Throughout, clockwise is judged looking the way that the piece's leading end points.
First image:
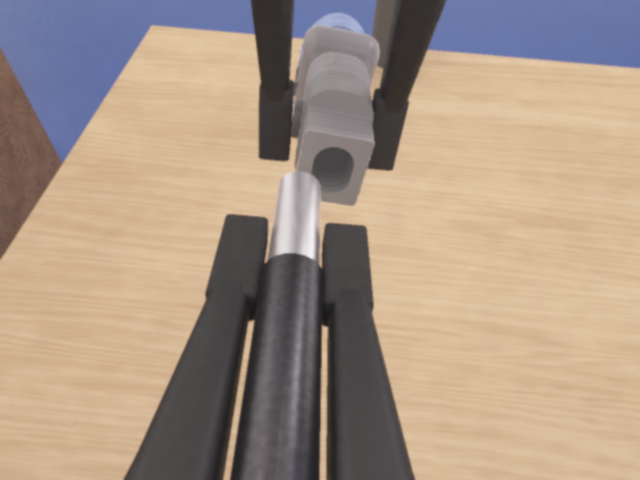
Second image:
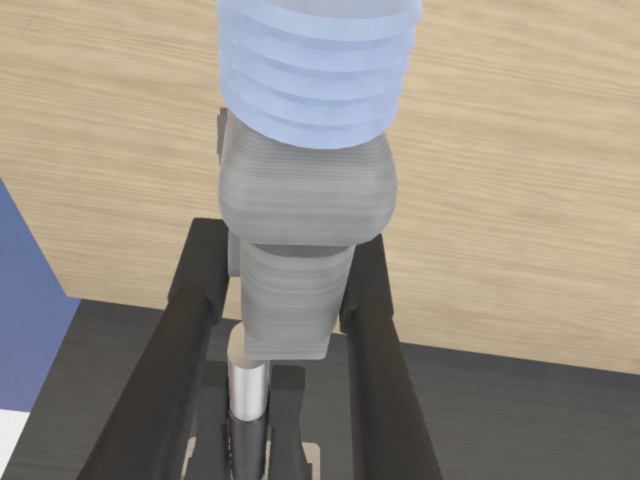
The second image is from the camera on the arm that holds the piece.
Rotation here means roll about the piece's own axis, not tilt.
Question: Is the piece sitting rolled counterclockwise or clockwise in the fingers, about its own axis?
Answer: Counterclockwise

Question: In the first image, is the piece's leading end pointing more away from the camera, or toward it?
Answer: Toward

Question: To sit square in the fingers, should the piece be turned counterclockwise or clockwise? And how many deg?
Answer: Clockwise, 4.9°
